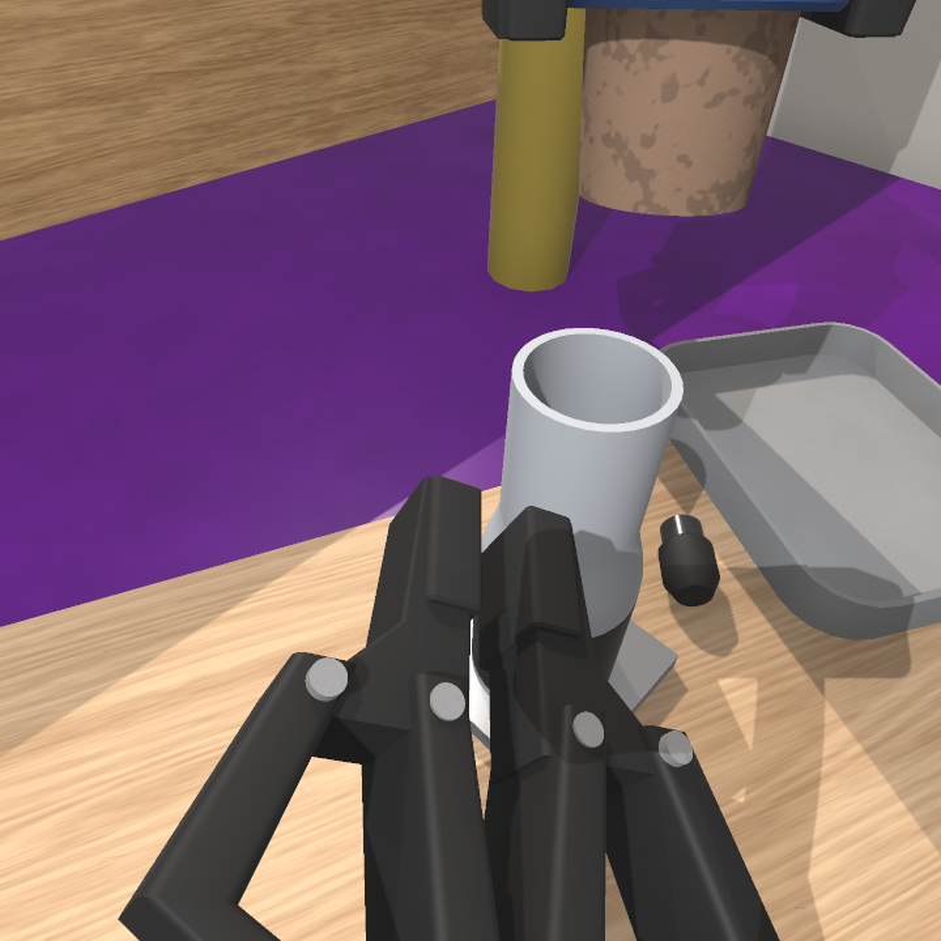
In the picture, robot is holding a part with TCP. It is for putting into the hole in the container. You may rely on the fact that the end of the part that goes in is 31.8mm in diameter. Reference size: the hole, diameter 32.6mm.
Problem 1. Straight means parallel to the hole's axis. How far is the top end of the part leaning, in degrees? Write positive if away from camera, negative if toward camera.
+10°
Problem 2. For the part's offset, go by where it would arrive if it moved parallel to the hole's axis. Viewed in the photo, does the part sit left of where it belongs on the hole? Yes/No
No
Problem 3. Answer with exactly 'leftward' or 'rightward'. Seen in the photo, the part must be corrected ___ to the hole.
leftward
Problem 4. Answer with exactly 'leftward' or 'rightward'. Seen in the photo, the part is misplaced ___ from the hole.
rightward
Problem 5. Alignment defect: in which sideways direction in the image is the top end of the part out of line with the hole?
Left
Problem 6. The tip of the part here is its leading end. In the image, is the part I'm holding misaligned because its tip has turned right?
Yes
